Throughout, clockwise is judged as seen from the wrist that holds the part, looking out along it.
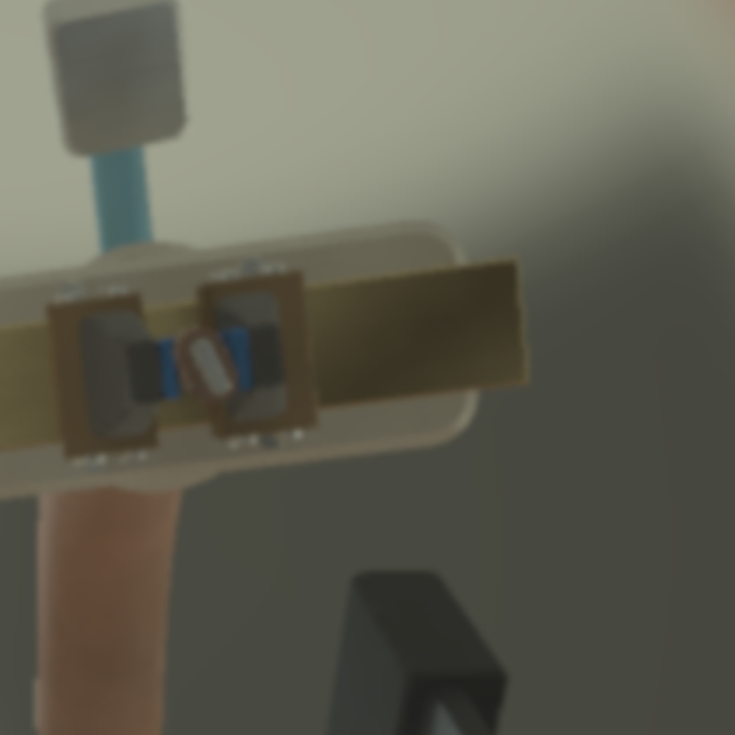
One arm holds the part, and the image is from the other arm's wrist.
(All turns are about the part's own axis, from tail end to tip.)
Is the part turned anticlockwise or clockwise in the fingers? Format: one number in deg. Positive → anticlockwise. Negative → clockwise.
-18
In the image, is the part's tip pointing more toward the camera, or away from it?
toward
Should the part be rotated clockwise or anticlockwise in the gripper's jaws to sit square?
anticlockwise
